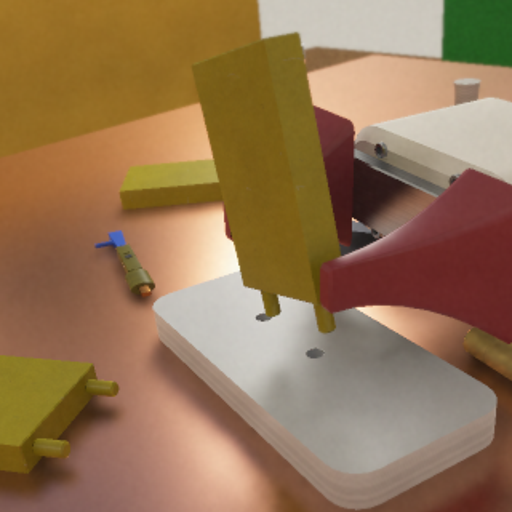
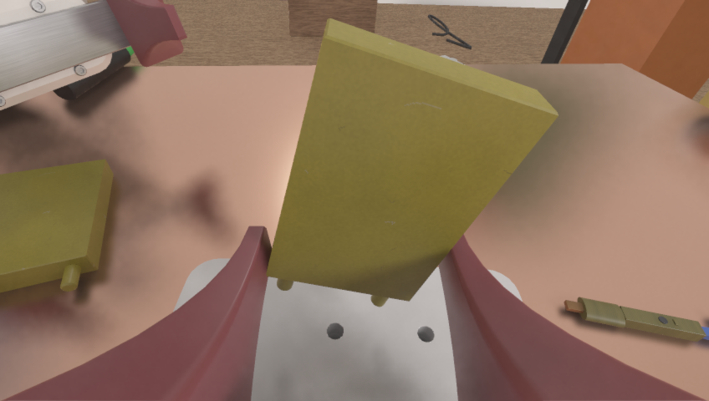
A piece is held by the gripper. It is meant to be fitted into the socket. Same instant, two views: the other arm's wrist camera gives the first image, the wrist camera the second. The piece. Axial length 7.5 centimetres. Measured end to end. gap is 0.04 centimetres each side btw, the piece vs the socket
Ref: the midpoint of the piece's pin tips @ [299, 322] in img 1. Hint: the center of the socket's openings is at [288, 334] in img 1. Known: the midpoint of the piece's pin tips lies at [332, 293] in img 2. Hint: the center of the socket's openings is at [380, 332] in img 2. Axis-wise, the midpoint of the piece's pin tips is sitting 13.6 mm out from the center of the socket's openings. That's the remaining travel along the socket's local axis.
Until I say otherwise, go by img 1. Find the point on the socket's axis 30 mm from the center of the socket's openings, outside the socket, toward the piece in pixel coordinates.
[280, 247]

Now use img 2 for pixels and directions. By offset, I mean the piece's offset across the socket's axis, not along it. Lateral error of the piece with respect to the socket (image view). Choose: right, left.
Left

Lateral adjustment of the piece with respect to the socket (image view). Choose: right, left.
Right

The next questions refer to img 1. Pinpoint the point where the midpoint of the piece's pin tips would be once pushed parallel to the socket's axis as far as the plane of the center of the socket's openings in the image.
[302, 361]

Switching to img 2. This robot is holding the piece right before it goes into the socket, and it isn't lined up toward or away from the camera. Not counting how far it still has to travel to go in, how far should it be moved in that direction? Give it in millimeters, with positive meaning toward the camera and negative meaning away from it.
+3.3 mm

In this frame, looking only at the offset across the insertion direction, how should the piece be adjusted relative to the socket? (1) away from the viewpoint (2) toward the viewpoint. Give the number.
2

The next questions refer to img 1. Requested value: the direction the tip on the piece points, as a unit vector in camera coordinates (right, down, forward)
[0.21, 0.91, 0.35]

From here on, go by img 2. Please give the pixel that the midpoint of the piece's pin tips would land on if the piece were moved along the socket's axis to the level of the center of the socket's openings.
[331, 314]

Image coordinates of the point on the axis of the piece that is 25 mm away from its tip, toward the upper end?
[356, 244]

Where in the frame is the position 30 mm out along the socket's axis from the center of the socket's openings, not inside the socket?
[394, 280]

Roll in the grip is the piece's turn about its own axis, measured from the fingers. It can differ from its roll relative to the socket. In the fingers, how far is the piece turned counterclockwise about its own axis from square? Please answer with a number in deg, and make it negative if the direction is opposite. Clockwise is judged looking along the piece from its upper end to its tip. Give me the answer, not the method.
0

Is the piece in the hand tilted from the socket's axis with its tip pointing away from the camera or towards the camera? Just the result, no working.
towards

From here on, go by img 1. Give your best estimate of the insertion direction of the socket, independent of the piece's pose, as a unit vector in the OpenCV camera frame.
[0.08, 0.84, 0.54]

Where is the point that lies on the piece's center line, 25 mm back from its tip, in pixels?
[281, 238]

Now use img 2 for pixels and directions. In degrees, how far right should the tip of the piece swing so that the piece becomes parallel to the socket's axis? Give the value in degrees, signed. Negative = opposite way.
14

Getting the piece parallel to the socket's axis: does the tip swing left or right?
right

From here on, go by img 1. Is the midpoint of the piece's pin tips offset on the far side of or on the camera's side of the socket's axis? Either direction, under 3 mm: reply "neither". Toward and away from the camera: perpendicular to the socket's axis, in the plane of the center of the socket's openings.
camera's side

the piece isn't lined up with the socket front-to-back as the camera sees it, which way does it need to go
back, away from the camera
